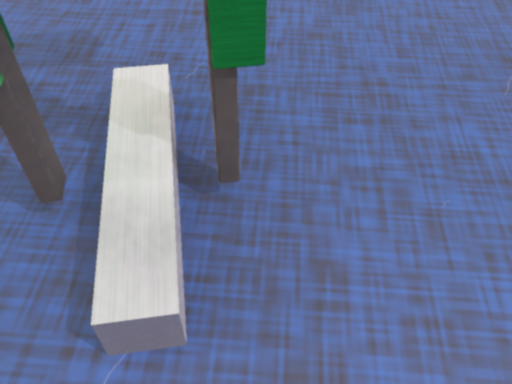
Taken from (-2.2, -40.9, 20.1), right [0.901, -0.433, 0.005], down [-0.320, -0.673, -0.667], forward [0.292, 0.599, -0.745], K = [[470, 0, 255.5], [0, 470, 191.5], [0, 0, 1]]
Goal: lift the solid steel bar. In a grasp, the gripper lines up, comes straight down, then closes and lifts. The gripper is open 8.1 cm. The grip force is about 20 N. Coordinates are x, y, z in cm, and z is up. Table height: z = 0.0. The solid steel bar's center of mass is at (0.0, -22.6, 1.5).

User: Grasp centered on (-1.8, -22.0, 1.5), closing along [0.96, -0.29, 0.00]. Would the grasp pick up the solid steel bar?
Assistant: Yes.
